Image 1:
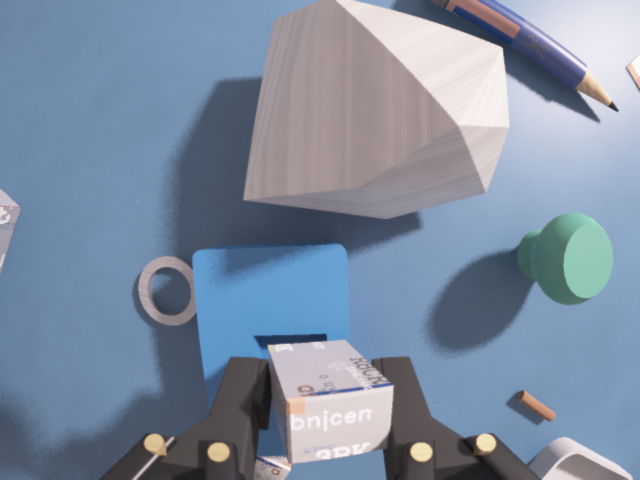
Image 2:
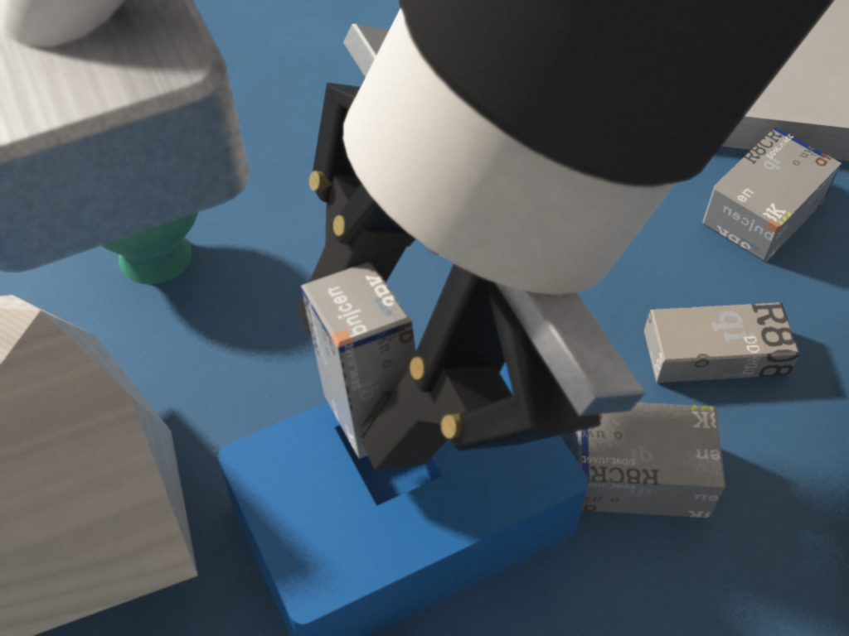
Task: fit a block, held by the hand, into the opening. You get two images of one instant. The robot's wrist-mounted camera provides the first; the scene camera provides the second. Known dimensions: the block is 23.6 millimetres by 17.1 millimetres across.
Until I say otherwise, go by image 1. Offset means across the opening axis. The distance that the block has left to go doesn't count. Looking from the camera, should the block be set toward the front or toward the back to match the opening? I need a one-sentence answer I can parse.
It should be set toward the back.
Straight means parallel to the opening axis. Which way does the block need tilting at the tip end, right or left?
Right
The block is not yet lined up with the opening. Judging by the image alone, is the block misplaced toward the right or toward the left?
Toward the right
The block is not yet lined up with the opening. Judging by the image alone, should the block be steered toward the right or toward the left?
Toward the left
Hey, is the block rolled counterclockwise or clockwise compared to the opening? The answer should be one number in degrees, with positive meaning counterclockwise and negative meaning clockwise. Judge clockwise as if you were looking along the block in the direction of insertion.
-2
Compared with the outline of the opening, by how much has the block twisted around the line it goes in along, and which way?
Clockwise, 2°.
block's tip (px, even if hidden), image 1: (306, 368)
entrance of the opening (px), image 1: (291, 359)
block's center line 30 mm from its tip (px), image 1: (333, 414)
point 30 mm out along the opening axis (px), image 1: (282, 401)
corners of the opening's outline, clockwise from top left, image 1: (252, 335), (326, 333), (328, 382), (257, 384)
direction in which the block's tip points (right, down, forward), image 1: [-0.24, -0.03, 0.97]
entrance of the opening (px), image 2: (387, 451)
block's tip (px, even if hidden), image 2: (374, 415)
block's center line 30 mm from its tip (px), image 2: (358, 322)
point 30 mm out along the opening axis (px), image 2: (385, 384)
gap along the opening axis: 9.0 mm
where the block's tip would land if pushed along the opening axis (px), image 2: (375, 434)
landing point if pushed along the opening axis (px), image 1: (307, 357)
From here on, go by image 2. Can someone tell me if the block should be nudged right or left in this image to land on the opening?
It should be nudged right.
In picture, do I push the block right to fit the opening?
Yes
